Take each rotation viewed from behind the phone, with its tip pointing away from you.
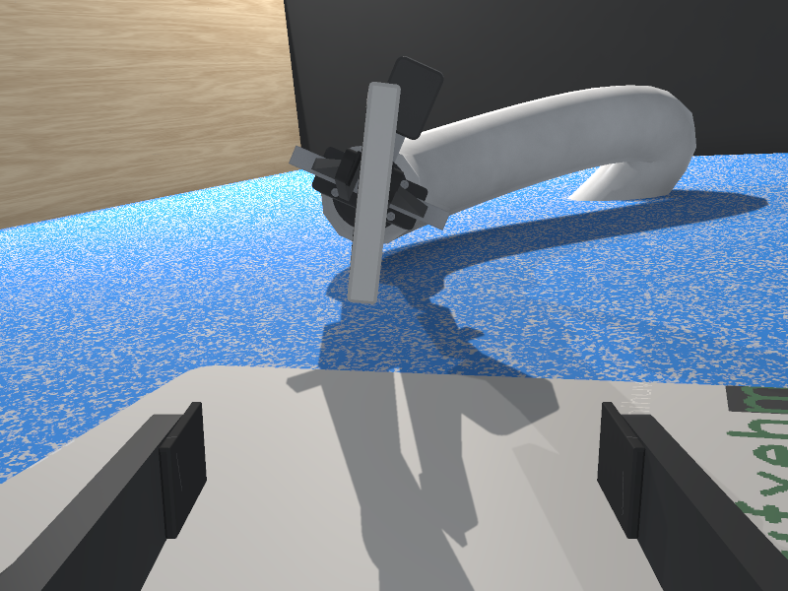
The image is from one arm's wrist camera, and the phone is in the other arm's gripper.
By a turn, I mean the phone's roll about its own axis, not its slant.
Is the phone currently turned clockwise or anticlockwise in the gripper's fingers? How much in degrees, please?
Clockwise, 17°

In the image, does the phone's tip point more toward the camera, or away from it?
Toward
